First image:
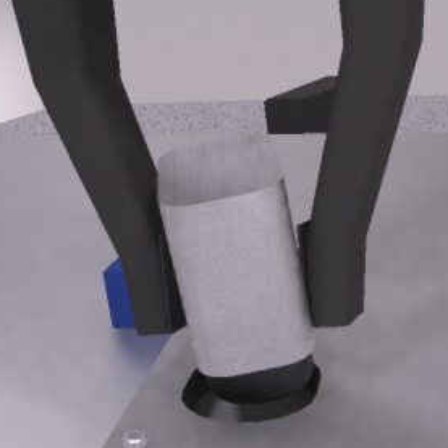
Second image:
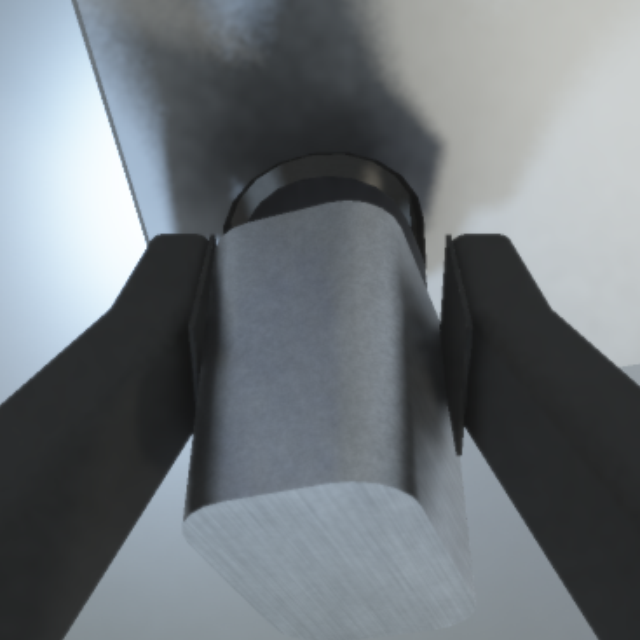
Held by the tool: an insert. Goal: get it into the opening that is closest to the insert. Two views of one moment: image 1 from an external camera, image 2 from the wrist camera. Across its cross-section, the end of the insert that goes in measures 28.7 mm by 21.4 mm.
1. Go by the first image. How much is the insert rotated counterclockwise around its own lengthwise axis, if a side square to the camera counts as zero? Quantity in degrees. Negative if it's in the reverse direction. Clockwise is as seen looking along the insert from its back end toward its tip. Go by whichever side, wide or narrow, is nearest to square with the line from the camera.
-1
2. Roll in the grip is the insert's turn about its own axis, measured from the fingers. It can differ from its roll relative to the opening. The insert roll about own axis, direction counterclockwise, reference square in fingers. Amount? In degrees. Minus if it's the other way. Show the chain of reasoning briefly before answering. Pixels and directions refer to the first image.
Across its tip, its midline runs from (211, 378) to (309, 358)
Square in the fingers, that would run from (213, 370) to (308, 367)
So it's rolled about 19° counterclockwise
Answer: 19
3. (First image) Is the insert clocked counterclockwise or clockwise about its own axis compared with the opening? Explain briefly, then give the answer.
Across its tip, its midline runs from (211, 378) to (309, 358)
Matched to the opening, that would run from (212, 372) to (309, 364)
So it's rolled about 13° counterclockwise
Answer: counterclockwise
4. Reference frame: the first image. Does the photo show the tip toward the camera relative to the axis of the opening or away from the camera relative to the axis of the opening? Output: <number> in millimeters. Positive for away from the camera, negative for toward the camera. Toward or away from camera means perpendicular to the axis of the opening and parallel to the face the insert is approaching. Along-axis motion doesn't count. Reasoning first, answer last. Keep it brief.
The first image: tip at (260, 368), opening at (252, 383)
The second image: tip at (337, 250), opening at (327, 257)
Let g be the gap along the axis, d the offset away from the first image's camera, and s the offset to the right in the first image
s ≈ 1.8 mm
In the first image it looks 3.0 mm out along the axis: 0.91 g + 0.42 d = 3.0
In the second image it looks -0.6 mm out along the axis: 0.65 g - 0.75 d - 0.13 s = -0.6
Solving: g = 2.2 mm, d = 2.4 mm
Answer: 2.4
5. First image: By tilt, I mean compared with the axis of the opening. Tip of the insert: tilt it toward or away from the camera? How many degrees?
Toward, 6°
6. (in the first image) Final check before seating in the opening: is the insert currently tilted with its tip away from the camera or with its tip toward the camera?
It is tilted with its tip 6° away from the camera.
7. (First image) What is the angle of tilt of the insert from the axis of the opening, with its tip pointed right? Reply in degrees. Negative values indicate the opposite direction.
8
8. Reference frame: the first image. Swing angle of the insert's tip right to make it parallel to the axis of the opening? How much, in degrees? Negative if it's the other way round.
-8
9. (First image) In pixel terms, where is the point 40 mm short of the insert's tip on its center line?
(221, 185)
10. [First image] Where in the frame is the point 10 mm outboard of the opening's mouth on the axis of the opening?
(249, 337)
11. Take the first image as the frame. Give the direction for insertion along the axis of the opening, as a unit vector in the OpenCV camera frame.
[0.05, 0.95, 0.31]
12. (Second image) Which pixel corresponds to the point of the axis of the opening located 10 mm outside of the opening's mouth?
(335, 307)
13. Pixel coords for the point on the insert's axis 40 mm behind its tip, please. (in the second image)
(338, 537)
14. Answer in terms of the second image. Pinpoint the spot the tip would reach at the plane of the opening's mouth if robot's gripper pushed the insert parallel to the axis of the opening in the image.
(335, 240)
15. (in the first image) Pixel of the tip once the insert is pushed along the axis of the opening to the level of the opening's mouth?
(260, 378)
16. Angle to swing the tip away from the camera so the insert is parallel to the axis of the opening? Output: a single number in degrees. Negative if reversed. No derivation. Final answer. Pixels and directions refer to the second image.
7
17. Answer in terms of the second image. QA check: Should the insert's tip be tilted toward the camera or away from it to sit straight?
The tip should be tilted 7° away from the camera.
